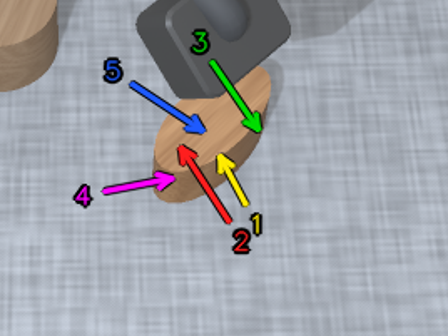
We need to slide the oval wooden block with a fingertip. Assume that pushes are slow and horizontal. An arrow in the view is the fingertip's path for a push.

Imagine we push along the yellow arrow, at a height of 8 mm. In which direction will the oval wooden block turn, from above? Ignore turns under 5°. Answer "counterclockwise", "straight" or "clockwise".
straight
